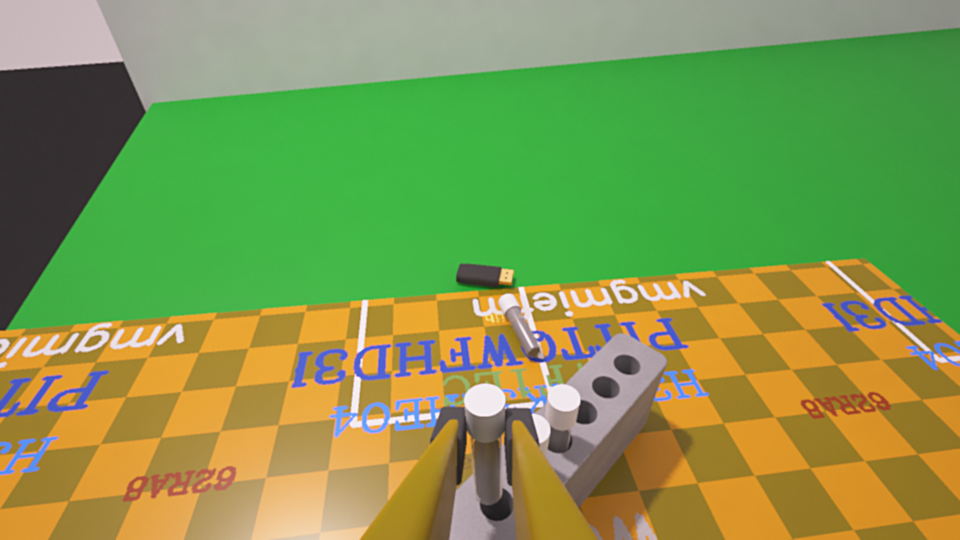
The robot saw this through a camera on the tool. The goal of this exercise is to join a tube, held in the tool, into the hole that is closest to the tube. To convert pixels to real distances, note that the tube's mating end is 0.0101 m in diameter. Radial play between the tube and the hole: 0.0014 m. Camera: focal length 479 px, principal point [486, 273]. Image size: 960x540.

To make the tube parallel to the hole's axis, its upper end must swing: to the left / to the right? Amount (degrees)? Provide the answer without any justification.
1 degree right
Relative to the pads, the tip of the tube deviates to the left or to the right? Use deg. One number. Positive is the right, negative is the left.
1
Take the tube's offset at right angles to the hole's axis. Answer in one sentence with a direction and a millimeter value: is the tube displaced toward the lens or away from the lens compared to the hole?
It is displaced 0.8 mm toward the lens.
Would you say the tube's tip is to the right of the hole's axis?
no
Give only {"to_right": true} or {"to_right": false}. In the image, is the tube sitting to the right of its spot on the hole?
{"to_right": false}
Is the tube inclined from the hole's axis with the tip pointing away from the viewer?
no
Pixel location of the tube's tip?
[488, 492]
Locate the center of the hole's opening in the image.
[496, 503]
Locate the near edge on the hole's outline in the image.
[496, 521]
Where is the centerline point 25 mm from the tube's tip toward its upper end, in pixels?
[486, 450]
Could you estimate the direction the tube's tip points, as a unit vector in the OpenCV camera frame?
[0.02, 0.82, 0.58]
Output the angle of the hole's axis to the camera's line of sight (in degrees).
26
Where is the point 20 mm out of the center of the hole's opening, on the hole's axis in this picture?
[497, 475]
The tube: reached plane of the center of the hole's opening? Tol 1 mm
no
